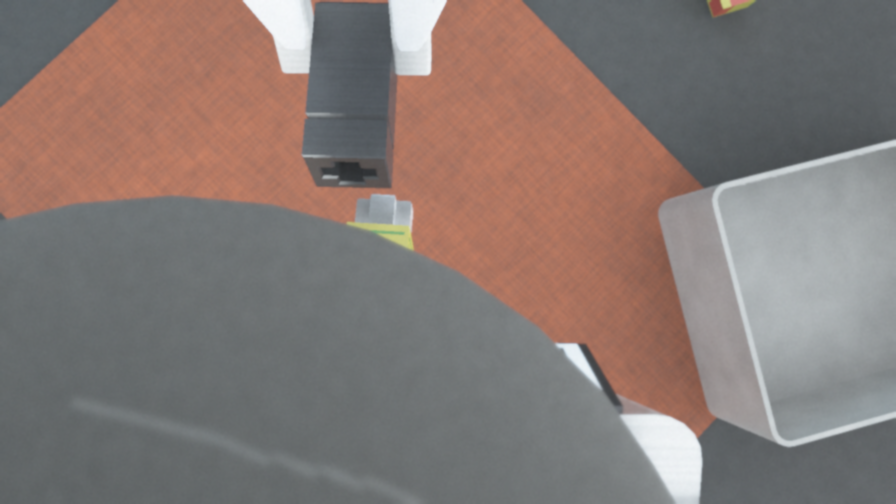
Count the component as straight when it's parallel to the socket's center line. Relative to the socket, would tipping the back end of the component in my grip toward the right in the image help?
Yes

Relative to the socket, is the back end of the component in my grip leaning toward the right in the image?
No

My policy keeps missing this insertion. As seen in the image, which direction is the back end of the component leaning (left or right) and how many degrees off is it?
Left, 2.0 degrees

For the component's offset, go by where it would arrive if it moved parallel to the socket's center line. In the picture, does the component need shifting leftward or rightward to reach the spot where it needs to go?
It needs shifting leftward.

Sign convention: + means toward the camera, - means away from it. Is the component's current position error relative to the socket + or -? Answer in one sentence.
The error is +.
